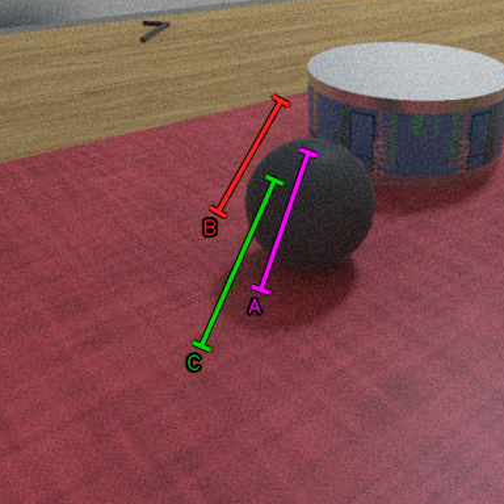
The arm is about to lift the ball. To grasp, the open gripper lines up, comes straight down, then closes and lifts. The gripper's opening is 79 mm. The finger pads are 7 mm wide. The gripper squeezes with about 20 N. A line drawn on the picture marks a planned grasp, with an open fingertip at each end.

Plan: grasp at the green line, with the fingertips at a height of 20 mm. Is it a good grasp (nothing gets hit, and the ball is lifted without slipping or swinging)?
No.
